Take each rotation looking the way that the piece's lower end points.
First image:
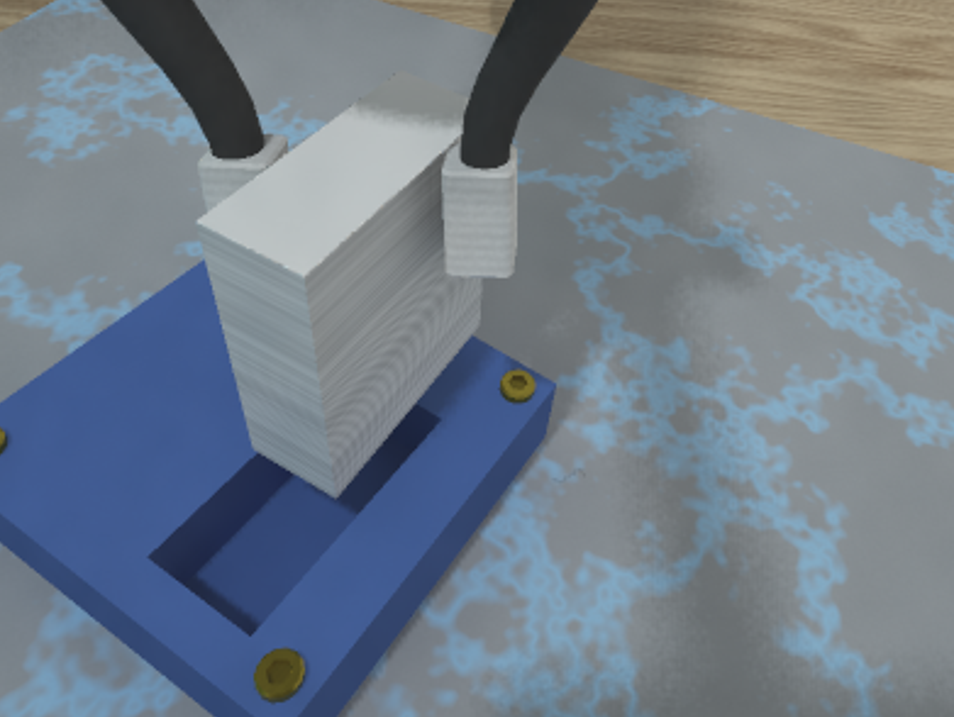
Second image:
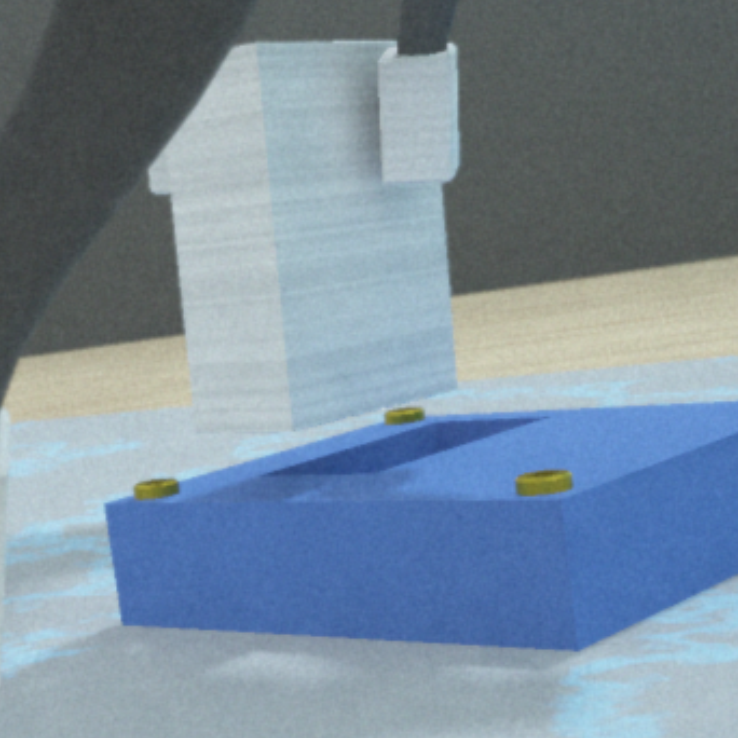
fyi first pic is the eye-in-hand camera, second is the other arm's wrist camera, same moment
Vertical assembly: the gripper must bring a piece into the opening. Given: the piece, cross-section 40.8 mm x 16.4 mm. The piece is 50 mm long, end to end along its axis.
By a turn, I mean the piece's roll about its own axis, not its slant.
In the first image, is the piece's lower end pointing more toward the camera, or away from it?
away
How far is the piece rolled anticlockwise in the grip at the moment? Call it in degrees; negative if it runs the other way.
-26.7
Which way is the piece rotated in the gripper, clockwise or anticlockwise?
clockwise
